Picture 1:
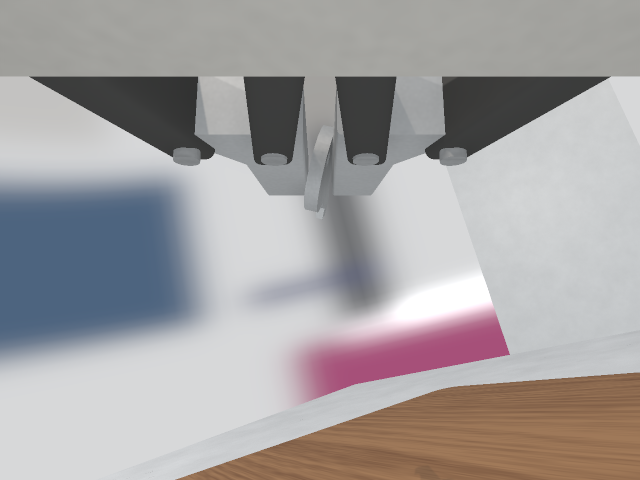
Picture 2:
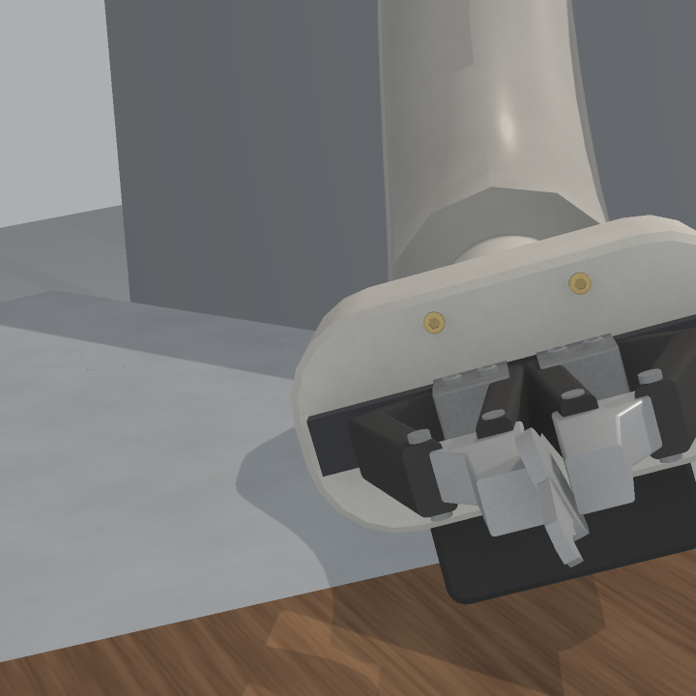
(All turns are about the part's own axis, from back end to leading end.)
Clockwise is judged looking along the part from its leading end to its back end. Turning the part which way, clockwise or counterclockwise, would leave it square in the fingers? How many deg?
15° clockwise
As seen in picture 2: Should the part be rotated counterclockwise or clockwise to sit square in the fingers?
Clockwise
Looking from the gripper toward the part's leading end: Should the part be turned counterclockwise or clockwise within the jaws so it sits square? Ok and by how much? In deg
15° counterclockwise
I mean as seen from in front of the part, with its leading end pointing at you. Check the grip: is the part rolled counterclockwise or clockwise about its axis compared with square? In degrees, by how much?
15° counterclockwise
